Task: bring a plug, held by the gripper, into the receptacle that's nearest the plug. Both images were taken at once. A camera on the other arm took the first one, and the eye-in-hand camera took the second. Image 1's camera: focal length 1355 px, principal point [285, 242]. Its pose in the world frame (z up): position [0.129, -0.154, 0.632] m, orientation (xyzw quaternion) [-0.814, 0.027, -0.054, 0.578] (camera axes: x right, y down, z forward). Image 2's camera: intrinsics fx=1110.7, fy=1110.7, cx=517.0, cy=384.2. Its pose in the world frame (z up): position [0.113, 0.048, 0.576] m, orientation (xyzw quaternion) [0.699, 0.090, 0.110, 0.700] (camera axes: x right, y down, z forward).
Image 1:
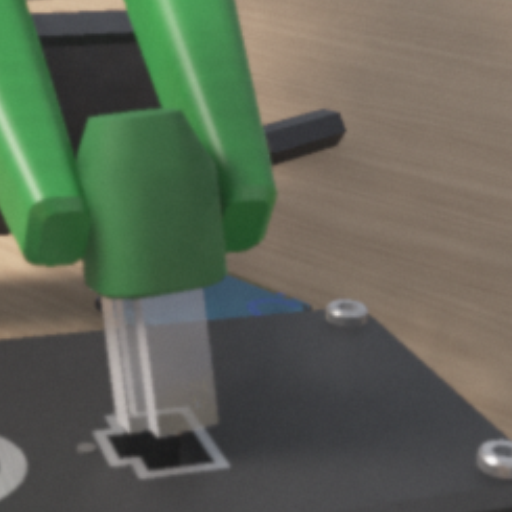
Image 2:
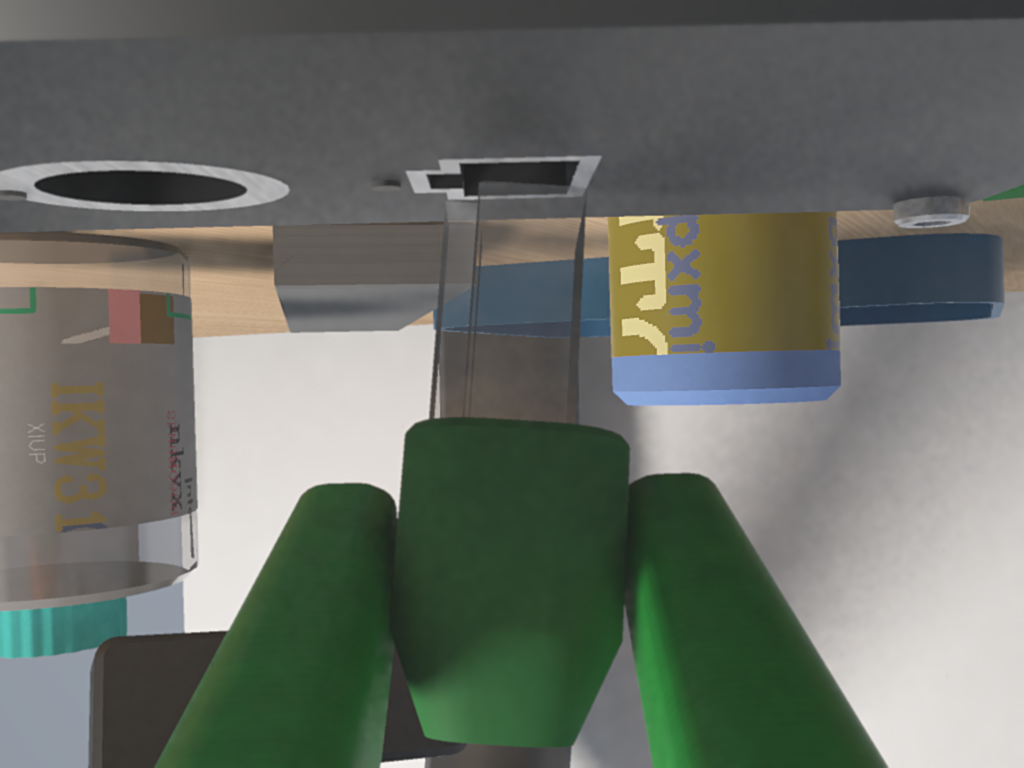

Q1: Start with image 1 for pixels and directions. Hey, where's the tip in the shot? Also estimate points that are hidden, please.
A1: [173, 419]
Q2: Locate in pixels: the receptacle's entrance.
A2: [165, 440]
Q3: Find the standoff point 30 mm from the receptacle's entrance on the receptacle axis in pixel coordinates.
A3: [173, 174]
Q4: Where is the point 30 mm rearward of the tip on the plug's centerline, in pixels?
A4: [138, 142]
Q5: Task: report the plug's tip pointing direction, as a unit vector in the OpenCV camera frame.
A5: [0.11, 0.98, 0.16]
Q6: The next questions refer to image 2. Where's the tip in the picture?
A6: [530, 216]
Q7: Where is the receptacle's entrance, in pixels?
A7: [517, 179]
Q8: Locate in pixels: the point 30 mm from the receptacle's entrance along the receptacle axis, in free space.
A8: [530, 632]
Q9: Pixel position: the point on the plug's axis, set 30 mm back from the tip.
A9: [502, 685]
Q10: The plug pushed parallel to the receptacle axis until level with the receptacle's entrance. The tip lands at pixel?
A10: [529, 178]
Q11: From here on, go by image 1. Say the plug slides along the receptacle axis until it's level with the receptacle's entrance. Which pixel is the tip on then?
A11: [172, 439]
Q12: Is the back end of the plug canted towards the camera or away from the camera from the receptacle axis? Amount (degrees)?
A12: Away, 10°
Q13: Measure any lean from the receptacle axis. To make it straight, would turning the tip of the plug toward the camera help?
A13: No
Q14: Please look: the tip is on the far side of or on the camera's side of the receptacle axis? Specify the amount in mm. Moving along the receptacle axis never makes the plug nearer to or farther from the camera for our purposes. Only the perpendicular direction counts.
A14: Far side, 0.3 mm
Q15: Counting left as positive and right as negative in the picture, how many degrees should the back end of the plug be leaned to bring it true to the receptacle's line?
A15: -9°
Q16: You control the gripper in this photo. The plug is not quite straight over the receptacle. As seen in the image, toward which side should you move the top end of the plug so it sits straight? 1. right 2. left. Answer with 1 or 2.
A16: 1
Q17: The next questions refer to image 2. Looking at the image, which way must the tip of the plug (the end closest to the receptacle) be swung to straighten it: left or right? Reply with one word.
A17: left
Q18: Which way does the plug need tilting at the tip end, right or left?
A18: Left
